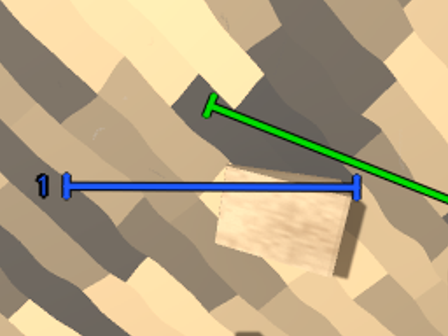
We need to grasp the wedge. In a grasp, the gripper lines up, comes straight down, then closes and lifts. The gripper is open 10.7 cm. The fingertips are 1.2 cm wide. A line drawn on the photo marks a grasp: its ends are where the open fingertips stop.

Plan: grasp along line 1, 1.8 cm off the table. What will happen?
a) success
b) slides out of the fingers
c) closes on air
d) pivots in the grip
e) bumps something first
b
